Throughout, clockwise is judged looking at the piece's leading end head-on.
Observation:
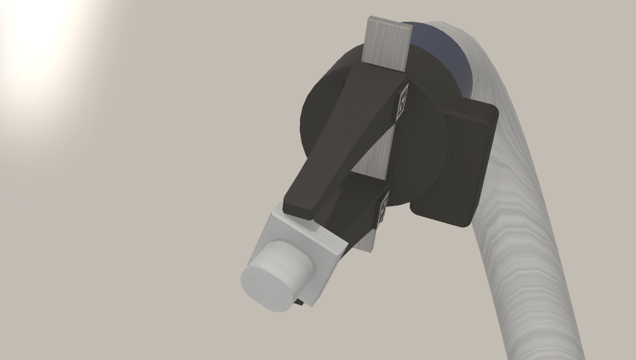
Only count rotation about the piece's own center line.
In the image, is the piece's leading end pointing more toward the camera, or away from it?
Toward
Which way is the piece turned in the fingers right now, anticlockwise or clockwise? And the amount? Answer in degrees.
Clockwise, 16°
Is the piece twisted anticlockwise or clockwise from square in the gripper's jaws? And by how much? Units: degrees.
Clockwise, 16°
